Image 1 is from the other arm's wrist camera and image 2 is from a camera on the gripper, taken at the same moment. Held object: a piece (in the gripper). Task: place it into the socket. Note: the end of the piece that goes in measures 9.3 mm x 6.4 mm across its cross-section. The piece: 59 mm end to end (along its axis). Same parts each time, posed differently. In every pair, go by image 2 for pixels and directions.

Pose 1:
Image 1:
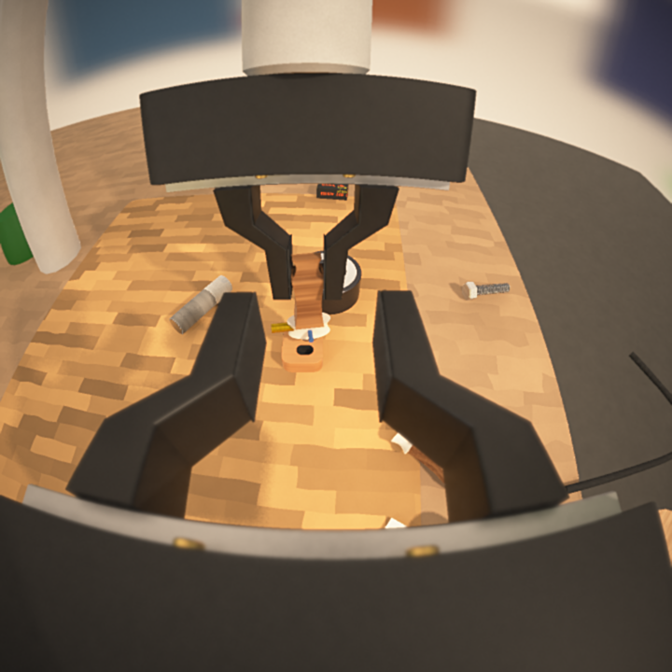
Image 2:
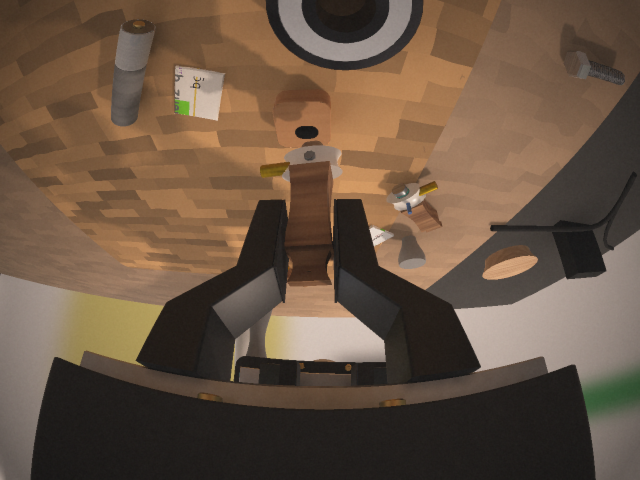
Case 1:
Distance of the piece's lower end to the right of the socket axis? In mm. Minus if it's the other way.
2.8
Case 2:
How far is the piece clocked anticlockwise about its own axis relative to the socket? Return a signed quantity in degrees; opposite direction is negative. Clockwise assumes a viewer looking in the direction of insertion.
7.4
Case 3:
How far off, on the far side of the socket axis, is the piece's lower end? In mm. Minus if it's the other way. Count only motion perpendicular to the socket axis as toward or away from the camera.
-1.4
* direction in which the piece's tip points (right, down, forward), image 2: [0.00, -0.89, 0.46]
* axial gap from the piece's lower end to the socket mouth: 10.6 mm

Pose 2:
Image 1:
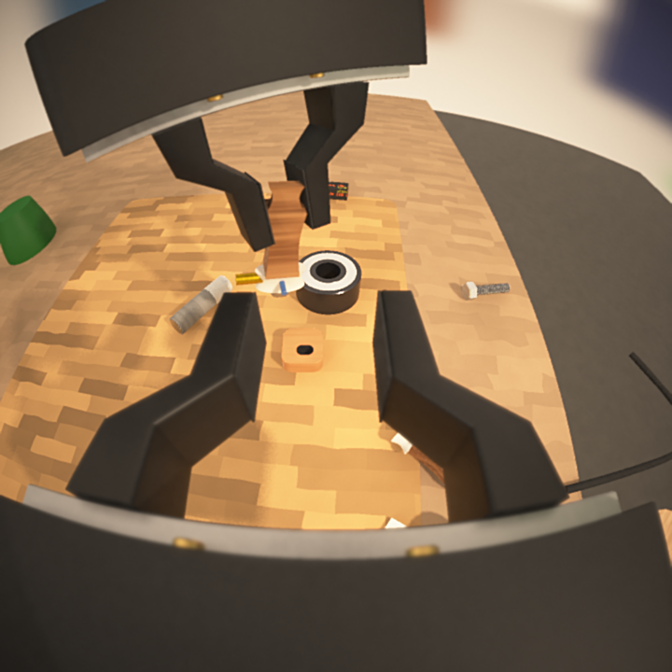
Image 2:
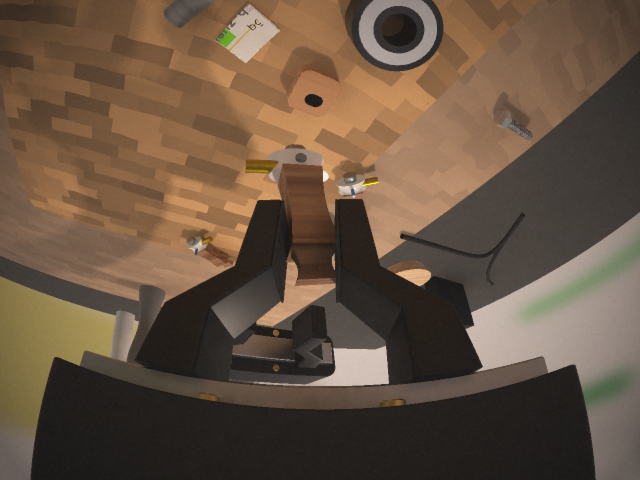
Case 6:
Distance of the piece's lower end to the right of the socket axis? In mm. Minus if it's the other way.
-10.3
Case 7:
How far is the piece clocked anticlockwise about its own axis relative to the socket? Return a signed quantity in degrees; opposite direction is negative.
12.7
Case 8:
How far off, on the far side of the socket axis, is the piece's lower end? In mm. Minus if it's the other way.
-3.1
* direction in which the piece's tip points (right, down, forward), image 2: [-0.16, -0.86, 0.49]
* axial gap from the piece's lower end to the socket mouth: 50.0 mm

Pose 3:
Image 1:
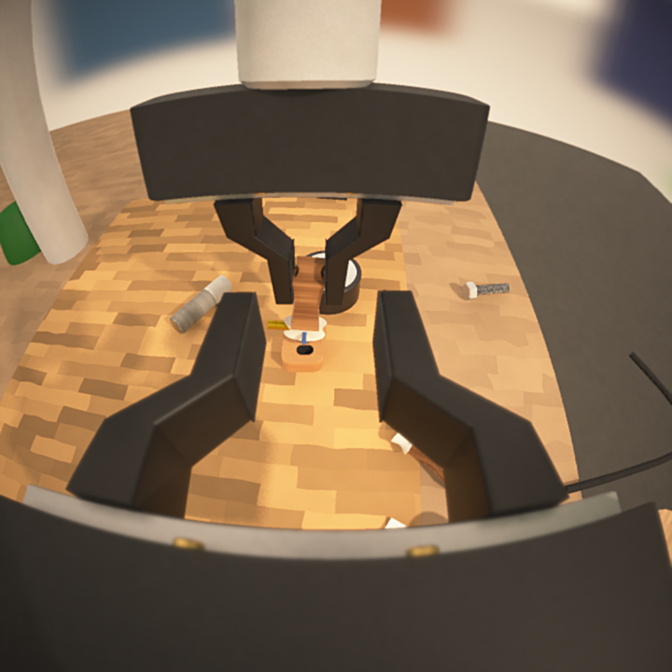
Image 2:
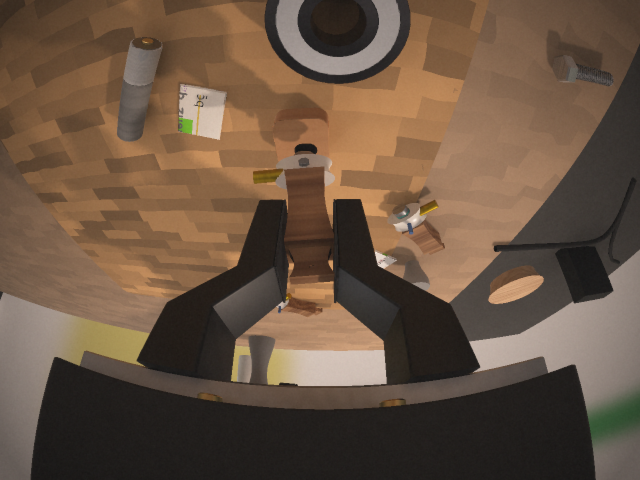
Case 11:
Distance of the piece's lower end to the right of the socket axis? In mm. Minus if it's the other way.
-0.7
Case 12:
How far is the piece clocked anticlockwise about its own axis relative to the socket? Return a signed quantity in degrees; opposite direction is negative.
-1.1
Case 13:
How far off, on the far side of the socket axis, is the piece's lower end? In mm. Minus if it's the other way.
-2.0
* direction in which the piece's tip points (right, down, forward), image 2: [-0.08, -0.80, 0.59]
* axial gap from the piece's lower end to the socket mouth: 7.6 mm
